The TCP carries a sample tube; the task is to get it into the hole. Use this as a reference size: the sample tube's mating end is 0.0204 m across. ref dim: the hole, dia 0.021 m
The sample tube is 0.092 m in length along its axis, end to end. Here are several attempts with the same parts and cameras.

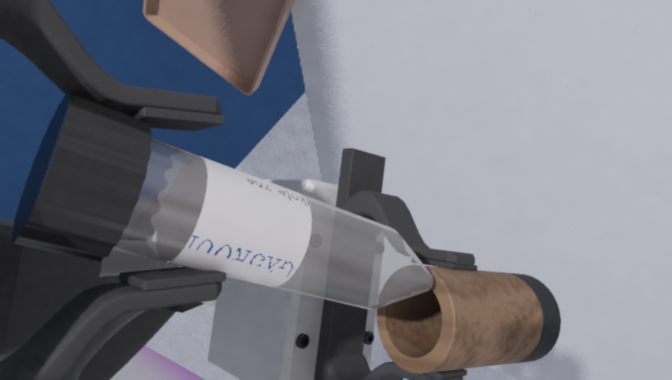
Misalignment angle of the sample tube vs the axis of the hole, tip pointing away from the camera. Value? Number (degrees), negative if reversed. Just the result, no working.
0

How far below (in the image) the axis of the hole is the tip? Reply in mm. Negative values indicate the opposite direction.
-9

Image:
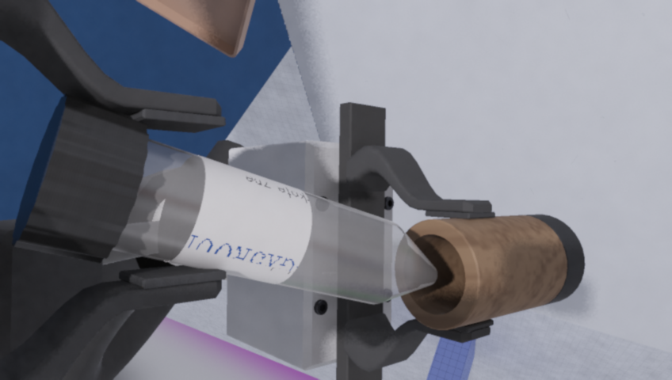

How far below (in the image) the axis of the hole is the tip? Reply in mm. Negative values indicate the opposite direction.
0

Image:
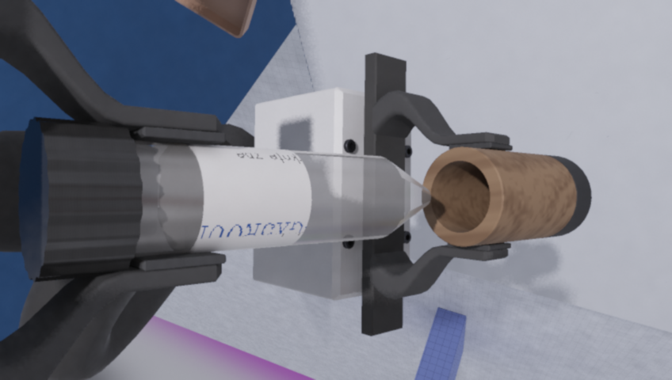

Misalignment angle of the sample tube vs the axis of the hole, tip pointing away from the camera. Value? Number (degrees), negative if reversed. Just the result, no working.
0

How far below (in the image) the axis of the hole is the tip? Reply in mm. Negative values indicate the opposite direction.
0

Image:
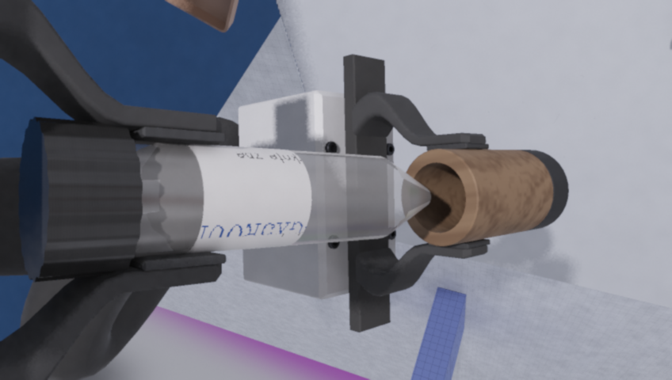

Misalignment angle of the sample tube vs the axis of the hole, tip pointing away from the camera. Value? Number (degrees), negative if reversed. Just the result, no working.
0

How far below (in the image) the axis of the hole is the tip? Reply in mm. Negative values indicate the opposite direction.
-1
